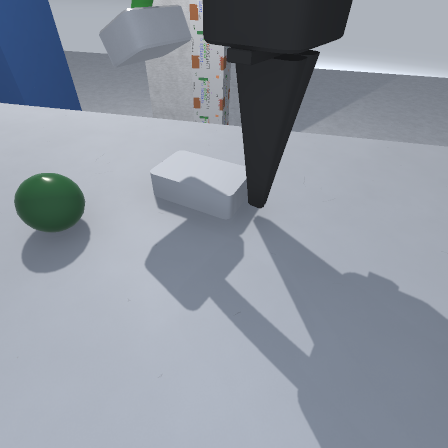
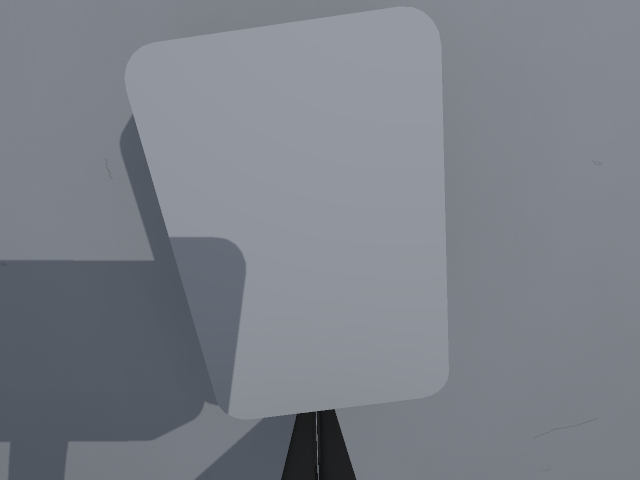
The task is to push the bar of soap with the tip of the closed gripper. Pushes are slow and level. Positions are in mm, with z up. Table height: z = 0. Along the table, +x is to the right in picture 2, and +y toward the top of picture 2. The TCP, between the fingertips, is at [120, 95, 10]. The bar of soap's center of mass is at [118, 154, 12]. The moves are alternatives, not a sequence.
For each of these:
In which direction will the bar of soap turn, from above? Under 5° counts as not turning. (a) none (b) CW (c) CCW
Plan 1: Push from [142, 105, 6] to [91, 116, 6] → b
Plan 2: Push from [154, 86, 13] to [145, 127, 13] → c
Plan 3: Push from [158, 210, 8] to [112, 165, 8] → c
